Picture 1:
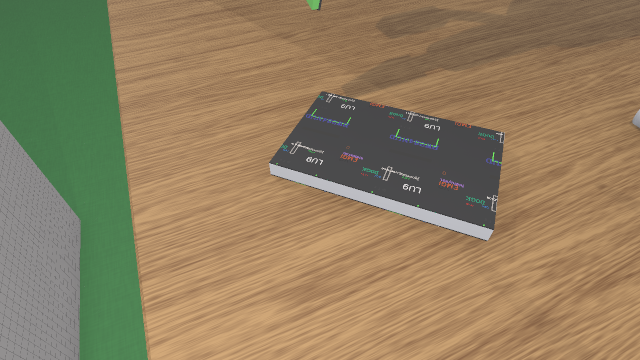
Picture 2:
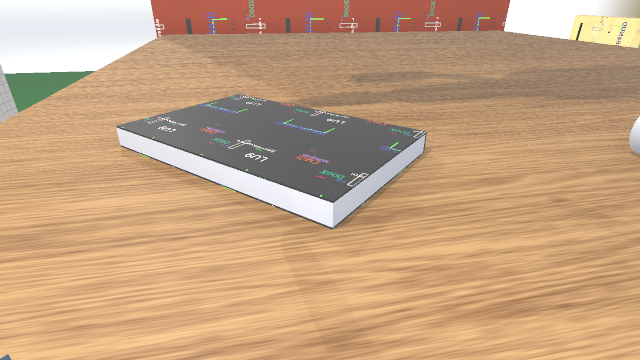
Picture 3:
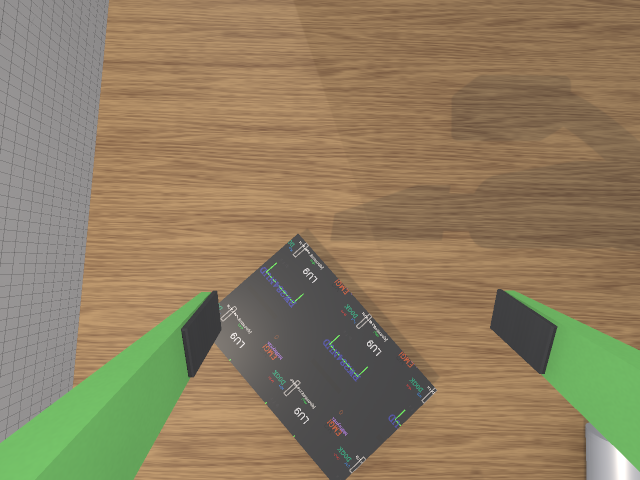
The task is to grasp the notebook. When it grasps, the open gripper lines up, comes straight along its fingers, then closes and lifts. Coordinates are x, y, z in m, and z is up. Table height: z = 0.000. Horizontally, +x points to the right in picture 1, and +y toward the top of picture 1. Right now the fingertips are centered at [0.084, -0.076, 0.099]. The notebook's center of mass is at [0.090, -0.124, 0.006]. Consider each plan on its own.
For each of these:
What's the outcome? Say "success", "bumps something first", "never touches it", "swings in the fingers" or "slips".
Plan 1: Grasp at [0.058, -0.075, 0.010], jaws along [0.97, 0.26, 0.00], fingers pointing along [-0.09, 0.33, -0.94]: slips
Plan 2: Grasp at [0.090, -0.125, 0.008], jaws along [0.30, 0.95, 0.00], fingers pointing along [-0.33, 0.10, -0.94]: success
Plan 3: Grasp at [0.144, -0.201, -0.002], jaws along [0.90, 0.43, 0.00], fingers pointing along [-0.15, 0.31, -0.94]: bumps something first
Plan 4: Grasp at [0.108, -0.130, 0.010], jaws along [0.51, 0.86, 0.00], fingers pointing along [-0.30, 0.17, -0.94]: success
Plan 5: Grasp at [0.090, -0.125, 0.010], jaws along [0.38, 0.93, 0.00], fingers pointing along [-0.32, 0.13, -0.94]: success
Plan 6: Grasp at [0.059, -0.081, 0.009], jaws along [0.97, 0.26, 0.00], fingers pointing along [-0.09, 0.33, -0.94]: slips
